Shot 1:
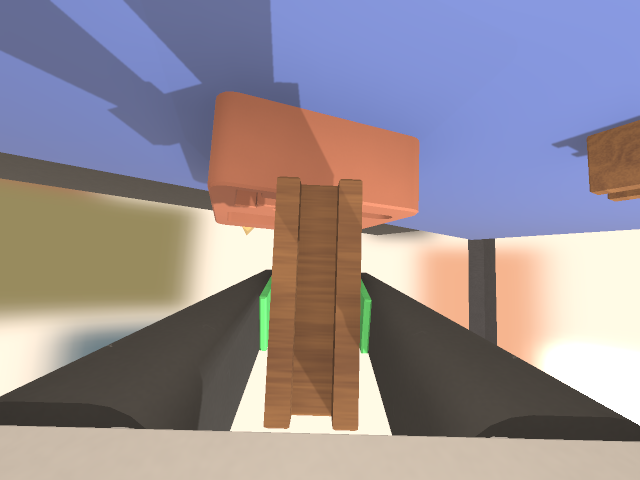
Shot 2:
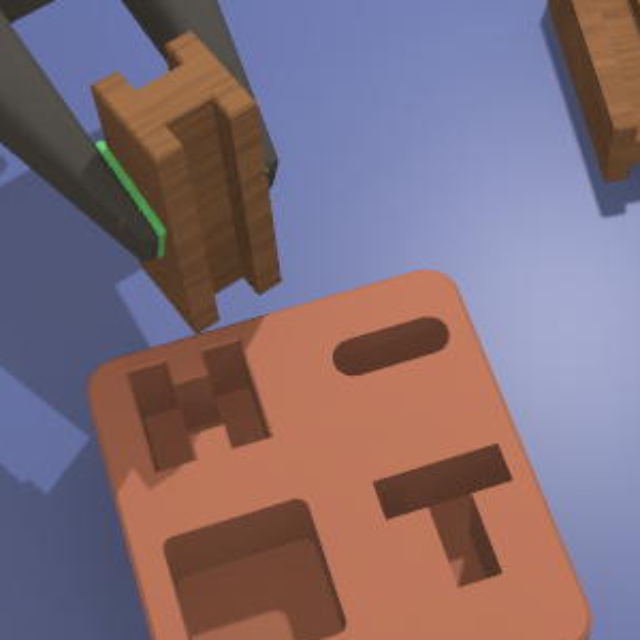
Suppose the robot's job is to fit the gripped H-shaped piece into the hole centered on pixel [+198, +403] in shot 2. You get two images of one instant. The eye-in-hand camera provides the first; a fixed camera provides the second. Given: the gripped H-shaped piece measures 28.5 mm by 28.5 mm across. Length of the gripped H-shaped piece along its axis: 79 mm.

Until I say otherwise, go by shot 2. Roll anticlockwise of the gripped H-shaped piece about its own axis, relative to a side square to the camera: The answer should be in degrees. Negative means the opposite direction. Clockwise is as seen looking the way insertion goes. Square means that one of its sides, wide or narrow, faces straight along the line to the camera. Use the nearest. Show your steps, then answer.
Across its tip, its midline runs from x=170, y=300 to x=250, y=251
Square to the camera, that would run from x=163, y=284 to x=258, y=265
So it's rolled about 24° anticlockwise
So: 24

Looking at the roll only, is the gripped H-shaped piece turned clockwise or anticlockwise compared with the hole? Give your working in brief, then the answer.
Across its tip, its midline runs from x=170, y=300 to x=250, y=251
Matched to the hole, that would run from x=164, y=288 to x=257, y=262
So it's rolled about 19° anticlockwise
So: Anticlockwise

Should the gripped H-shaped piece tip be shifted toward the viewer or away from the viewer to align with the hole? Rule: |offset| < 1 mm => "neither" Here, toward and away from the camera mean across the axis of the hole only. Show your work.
Shot 2: tip at x=211, y=275, hole at x=198, y=403
Shot 1: tip at x=319, y=189, hole at x=268, y=202
Let g be the gap along the axis, d the offset away from shot 2's camera, and s the offset to the right in shot 2
s ≈ 12.1 mm
In shot 2 it looks 33.6 mm out along the axis: 0.48 g + 0.88 d - 0.03 s = 33.6
In shot 1 it looks -6.8 mm out along the axis: 0.97 g - 0.23 d + 0.04 s = -6.8
Solving: g = 1.5 mm, d = 37.8 mm
So: Toward

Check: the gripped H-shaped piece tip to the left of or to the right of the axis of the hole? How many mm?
Right, 12.1 mm
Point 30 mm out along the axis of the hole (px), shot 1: x=264, y=262
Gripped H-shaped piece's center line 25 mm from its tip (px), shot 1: x=317, y=254
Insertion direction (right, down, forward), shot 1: [0.05, -0.99, 0.11]
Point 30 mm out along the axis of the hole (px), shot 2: x=182, y=348
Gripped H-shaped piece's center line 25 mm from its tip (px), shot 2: x=200, y=223
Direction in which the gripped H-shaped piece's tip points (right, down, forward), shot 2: [0.00, 0.48, 0.87]
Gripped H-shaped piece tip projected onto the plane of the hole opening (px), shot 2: x=211, y=277
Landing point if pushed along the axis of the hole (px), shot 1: x=319, y=186

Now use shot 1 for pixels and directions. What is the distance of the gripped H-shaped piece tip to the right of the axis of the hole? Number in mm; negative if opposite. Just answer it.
21.5

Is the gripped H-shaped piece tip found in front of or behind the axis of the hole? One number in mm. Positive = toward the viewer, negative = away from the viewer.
33.5
